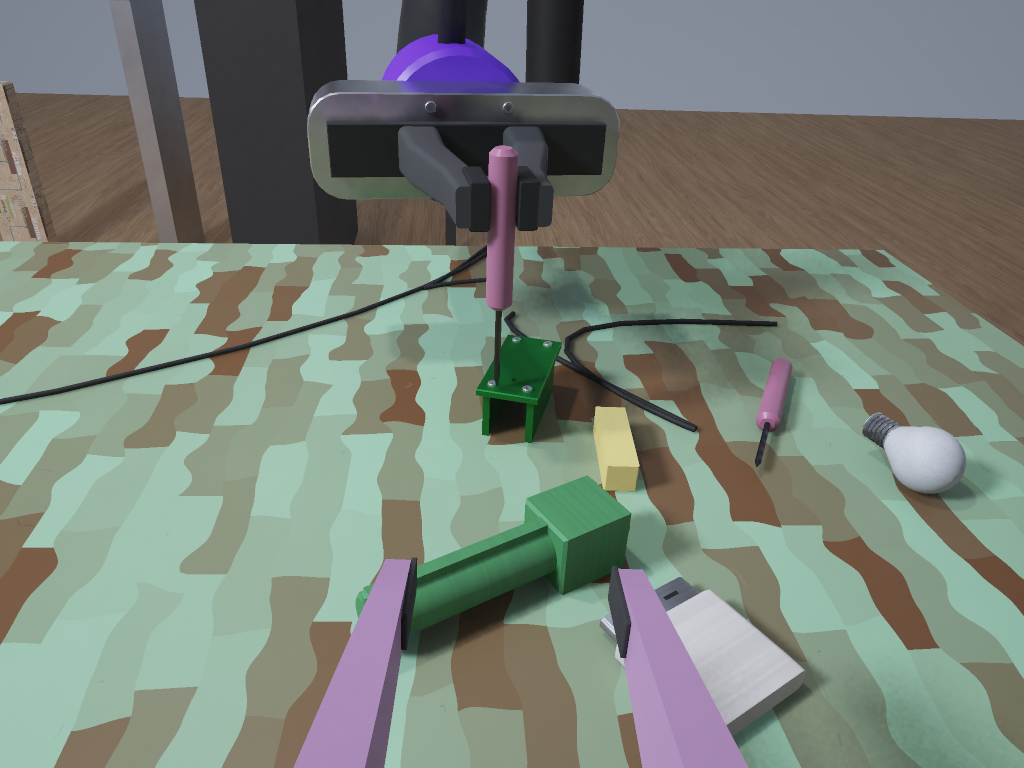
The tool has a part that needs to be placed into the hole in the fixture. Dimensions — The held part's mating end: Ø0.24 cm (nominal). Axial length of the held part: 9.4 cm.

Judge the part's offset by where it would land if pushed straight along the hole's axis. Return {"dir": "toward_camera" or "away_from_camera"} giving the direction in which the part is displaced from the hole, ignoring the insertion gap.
{"dir": "toward_camera"}

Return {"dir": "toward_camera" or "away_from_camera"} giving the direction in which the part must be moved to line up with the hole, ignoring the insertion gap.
{"dir": "away_from_camera"}

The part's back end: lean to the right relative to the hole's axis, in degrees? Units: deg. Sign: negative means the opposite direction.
0

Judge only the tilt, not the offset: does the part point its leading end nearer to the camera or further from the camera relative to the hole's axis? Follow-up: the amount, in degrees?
0°

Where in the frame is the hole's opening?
(515, 379)

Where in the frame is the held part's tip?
(496, 385)

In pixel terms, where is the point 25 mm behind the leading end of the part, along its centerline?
(498, 329)

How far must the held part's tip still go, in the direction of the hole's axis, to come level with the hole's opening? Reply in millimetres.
1 mm

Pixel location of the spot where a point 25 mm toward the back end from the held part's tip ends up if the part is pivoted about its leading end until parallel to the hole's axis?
(498, 329)

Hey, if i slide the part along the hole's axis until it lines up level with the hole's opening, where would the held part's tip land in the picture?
(496, 388)

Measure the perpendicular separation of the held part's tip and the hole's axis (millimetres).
11
